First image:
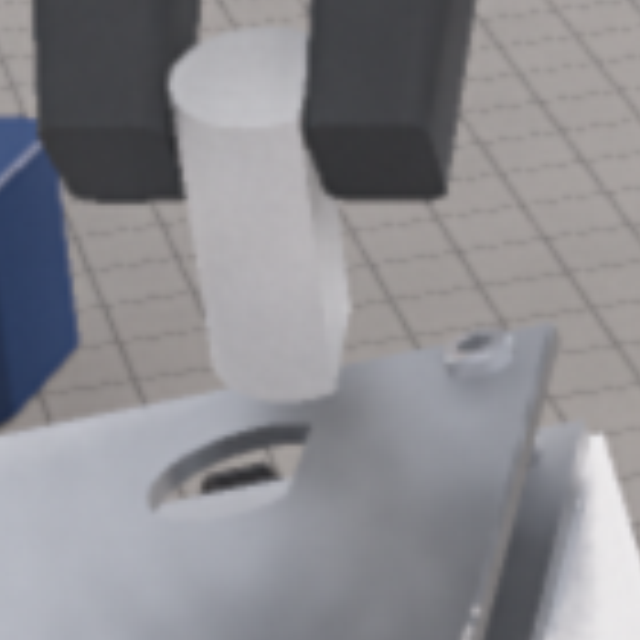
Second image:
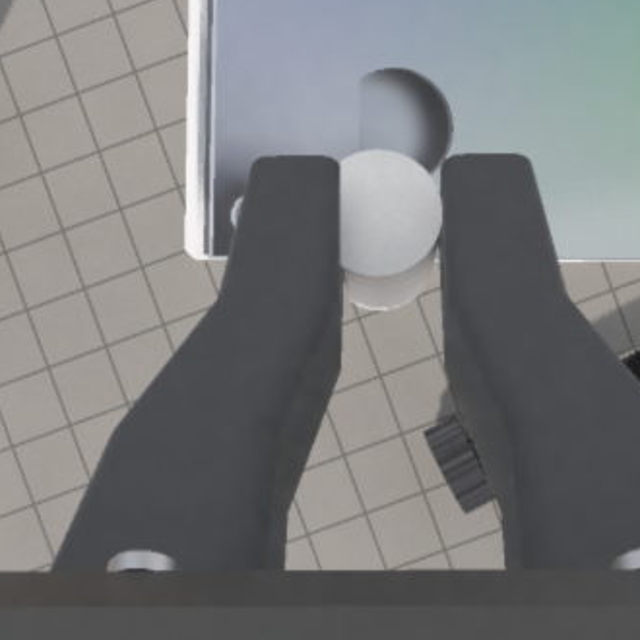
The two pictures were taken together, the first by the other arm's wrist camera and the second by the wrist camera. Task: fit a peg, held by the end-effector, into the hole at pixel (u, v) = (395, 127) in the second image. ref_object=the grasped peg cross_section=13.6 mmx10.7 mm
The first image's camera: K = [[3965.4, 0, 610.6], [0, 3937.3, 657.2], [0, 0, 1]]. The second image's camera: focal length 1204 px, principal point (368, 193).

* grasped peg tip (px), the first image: (295, 349)
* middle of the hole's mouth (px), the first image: (241, 471)
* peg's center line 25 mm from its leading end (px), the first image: (260, 98)
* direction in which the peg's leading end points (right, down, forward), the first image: [0.05, 0.73, 0.68]
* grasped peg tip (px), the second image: (380, 257)
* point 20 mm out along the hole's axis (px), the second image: (436, 119)
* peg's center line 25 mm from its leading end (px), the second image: (377, 216)
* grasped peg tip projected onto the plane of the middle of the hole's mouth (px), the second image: (376, 255)
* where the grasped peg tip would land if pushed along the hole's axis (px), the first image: (303, 373)

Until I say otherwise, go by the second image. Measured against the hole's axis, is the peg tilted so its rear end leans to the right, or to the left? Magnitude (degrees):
left, 12.9 degrees

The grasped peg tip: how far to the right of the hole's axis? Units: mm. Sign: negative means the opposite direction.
-2.5

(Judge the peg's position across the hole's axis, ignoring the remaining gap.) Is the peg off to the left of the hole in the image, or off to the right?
It's off to the left.

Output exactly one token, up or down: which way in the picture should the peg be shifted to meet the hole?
up

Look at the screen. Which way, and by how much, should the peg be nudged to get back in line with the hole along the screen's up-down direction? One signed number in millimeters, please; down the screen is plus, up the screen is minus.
-16.6 mm

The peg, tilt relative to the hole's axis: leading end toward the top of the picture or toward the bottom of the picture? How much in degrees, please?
down, 13.5 degrees

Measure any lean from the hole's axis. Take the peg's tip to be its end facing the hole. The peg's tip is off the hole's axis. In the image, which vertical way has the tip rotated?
Down

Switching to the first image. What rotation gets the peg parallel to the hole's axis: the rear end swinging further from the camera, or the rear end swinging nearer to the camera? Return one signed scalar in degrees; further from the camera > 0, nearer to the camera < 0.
17.0

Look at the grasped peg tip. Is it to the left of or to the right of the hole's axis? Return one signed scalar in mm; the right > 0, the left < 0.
7.3
